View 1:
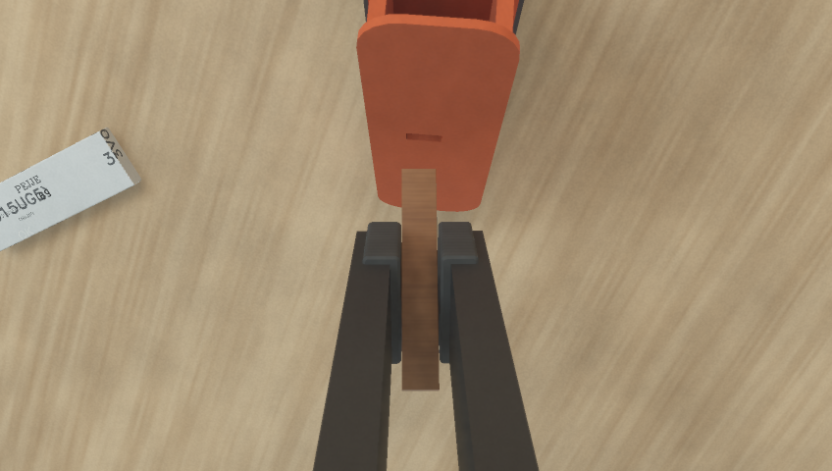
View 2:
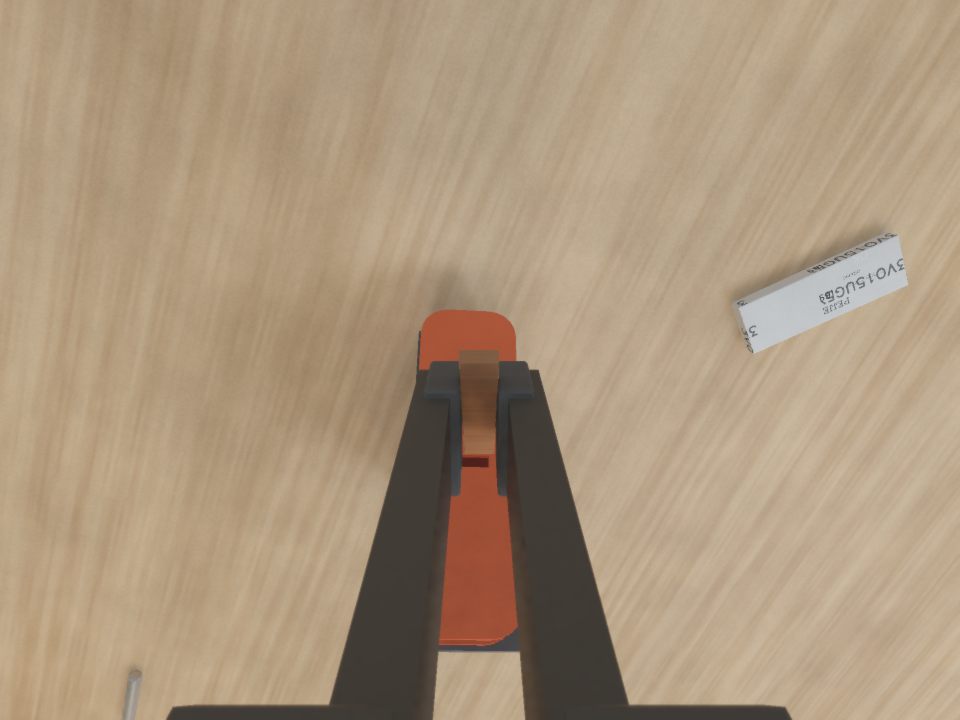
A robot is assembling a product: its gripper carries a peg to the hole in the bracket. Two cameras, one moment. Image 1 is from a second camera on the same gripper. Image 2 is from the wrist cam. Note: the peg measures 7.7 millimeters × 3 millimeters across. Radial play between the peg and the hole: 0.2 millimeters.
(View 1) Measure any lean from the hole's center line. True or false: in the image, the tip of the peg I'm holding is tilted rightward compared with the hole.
False
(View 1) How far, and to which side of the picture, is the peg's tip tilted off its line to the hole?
4.9° to the left
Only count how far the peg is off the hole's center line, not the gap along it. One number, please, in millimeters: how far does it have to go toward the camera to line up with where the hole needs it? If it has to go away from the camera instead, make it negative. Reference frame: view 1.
+0.6 mm
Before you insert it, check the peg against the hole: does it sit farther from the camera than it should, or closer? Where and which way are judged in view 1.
Farther
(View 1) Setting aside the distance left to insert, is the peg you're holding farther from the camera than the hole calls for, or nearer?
Farther
